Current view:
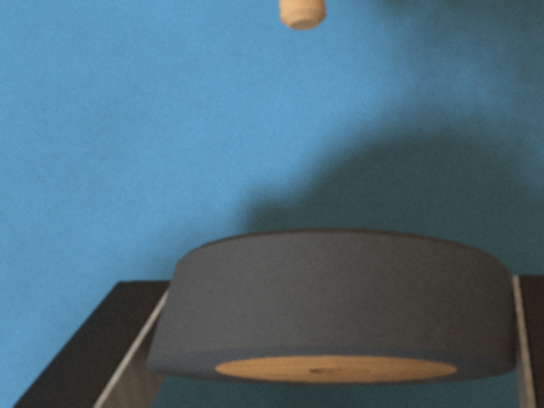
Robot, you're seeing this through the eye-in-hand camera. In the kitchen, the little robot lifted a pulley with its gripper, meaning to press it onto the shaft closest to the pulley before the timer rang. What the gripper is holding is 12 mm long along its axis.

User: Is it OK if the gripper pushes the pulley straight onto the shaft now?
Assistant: No. Swing the pulley's rear end 13 deg to the right and 14 deg away from the viewer, pivoting on its leading end. Move the pulley 3.2 mm to the left and 9.8 mm toward the viewer. Then slide it straight on.
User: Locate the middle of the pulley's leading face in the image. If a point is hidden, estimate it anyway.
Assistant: (350, 275)
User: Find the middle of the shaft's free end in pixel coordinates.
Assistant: (304, 25)
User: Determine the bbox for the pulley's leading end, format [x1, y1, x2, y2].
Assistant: [177, 225, 510, 307]
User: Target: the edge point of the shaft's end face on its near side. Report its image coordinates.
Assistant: (303, 19)
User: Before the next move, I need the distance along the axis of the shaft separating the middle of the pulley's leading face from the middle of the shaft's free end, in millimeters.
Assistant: 37.4 mm
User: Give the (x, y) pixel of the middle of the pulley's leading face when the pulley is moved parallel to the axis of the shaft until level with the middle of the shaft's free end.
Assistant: (326, 43)
